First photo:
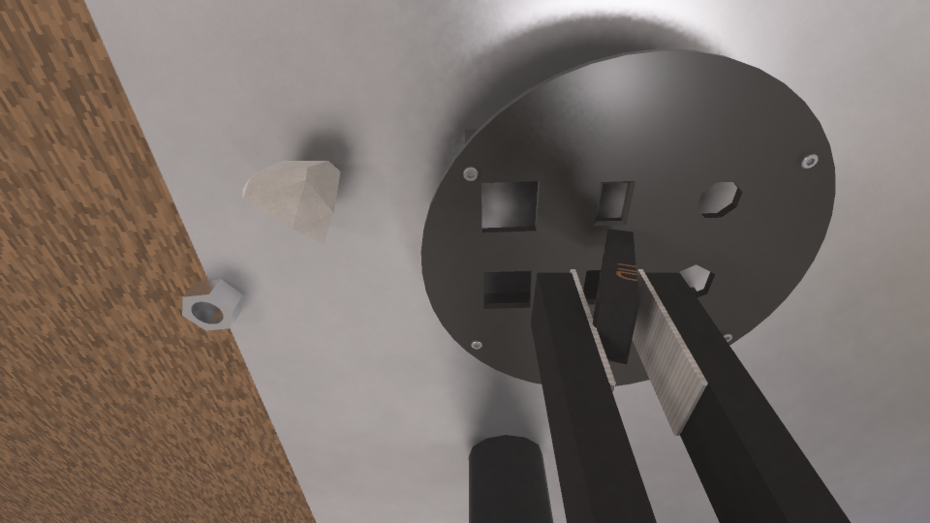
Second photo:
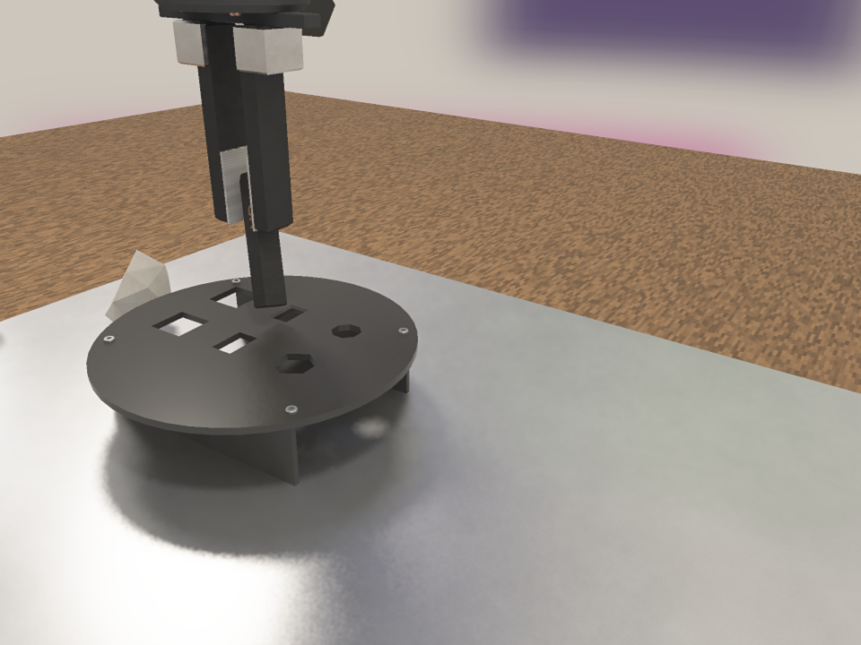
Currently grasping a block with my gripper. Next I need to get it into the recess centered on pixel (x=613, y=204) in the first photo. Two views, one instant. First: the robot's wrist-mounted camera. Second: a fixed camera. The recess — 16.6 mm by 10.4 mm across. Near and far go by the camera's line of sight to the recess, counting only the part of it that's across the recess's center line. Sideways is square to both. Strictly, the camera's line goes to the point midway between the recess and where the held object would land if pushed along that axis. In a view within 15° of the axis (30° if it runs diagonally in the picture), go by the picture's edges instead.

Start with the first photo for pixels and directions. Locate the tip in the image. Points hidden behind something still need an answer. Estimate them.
[616, 248]

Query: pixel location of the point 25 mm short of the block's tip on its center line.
[615, 269]

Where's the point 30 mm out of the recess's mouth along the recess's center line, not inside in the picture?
[640, 247]

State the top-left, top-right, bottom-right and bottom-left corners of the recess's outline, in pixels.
[603, 185], [631, 184], [623, 222], [597, 223]

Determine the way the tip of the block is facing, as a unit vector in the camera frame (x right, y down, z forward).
[0.34, -0.30, 0.89]

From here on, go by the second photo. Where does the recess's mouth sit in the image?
[288, 313]

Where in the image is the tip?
[271, 307]

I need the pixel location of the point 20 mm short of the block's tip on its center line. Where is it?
[266, 270]

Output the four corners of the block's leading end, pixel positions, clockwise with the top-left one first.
[256, 308], [266, 307], [285, 305], [275, 306]

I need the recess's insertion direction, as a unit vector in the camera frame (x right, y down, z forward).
[-0.02, 0.90, 0.44]

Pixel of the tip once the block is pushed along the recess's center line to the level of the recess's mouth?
[272, 323]

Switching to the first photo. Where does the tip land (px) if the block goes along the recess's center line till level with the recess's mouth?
[609, 235]

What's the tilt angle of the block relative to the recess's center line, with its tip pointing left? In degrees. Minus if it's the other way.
-7

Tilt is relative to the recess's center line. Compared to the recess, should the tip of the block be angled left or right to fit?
Left.

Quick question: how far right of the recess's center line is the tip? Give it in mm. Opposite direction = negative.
-7.1

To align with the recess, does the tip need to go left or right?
right

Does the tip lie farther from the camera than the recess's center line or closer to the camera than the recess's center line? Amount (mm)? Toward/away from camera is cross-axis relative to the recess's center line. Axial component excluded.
12.6 mm farther

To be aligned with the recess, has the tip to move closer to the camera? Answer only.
yes

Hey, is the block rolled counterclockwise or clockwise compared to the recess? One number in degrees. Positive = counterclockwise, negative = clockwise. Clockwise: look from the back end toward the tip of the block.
-2

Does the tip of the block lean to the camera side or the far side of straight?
It leans to the far side, by 26°.

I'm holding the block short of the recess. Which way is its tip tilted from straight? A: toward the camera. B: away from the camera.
B
